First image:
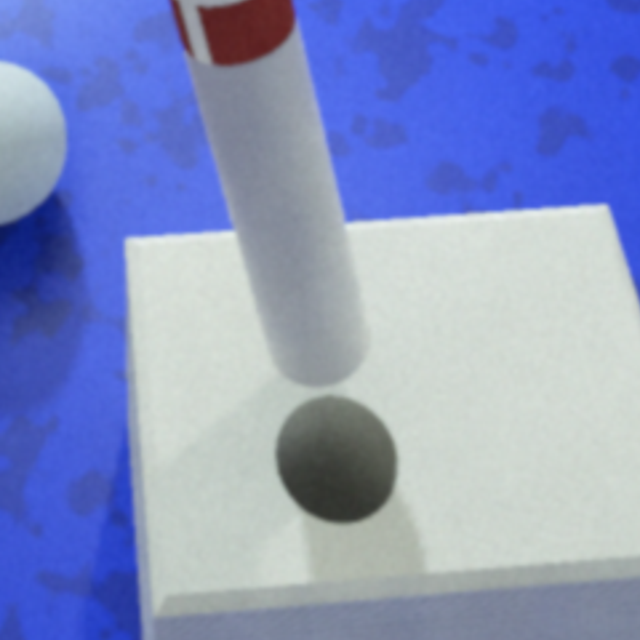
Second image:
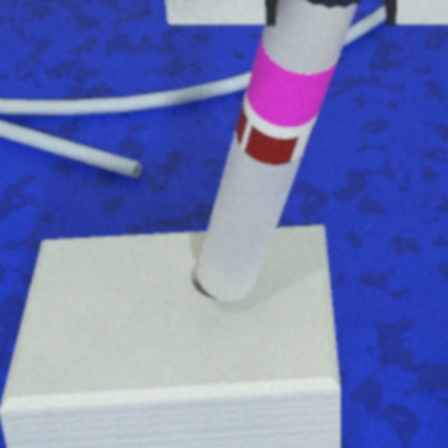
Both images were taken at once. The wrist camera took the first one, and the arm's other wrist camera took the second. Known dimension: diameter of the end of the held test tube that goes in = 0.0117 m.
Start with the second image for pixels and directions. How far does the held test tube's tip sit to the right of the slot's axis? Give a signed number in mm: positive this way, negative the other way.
+0.4
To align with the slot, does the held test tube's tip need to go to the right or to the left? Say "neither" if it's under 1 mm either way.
neither
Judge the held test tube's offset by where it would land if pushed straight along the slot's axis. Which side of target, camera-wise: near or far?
Near.
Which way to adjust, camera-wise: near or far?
Far.
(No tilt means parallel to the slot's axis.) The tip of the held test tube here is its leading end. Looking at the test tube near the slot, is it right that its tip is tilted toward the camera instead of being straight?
No
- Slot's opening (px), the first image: (336, 457)
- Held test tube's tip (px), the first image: (320, 346)
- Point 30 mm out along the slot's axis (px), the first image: (362, 333)
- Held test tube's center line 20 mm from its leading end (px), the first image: (287, 216)
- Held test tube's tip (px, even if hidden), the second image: (226, 274)
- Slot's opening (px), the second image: (224, 273)
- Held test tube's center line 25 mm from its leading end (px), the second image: (249, 204)
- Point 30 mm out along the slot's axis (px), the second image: (216, 157)
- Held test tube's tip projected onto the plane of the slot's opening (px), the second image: (228, 305)
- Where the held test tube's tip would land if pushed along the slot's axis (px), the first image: (315, 380)
